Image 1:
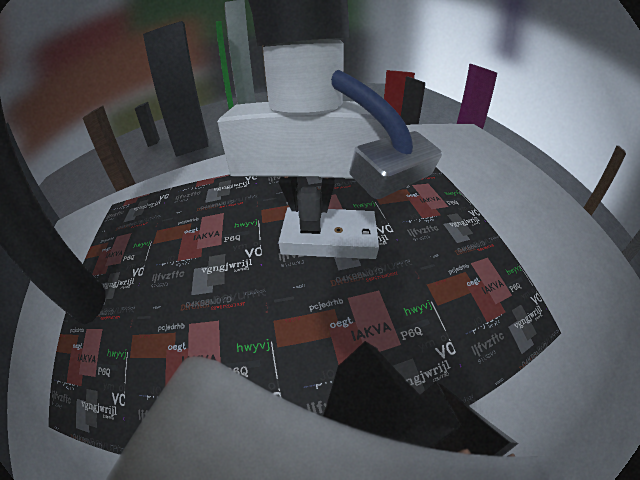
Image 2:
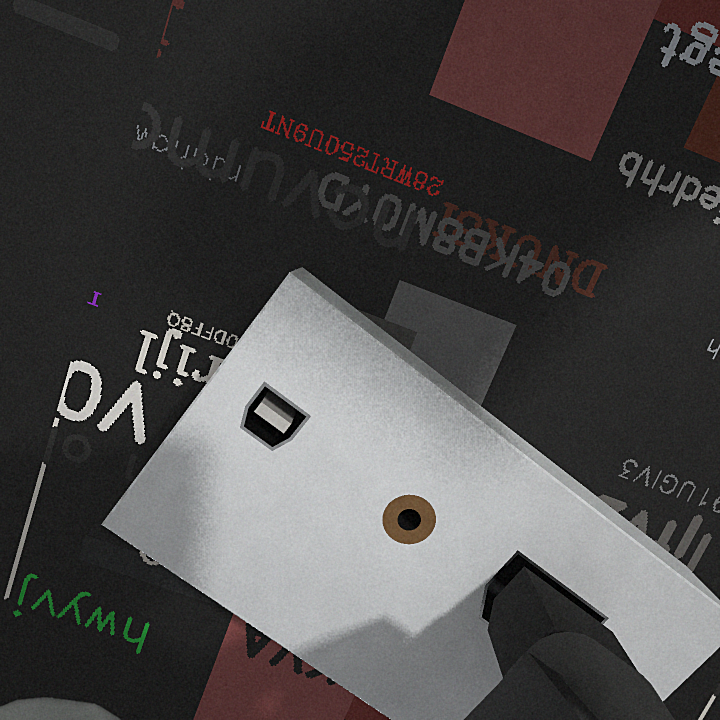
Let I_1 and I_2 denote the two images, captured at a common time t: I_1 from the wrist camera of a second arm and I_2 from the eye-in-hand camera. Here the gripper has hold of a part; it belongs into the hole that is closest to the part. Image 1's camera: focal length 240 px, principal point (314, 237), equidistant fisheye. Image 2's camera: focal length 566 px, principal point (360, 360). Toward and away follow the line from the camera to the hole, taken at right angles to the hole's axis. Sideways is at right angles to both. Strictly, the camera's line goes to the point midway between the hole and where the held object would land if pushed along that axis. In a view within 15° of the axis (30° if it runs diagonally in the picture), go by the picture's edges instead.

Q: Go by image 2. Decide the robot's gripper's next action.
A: It's lined up and straight, so push it straight in.
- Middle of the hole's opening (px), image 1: (310, 228)
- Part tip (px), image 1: (310, 226)
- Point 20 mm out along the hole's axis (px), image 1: (310, 215)
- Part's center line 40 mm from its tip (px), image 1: (309, 197)
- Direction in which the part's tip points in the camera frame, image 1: [0.03, 0.68, 0.73]
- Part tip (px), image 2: (543, 625)
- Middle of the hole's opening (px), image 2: (536, 613)
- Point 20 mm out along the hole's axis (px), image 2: (576, 698)
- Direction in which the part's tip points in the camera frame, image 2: [0.00, -0.21, 0.98]
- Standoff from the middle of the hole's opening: 4 mm
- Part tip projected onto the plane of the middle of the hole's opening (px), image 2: (537, 612)
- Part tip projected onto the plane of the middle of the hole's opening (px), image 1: (310, 228)
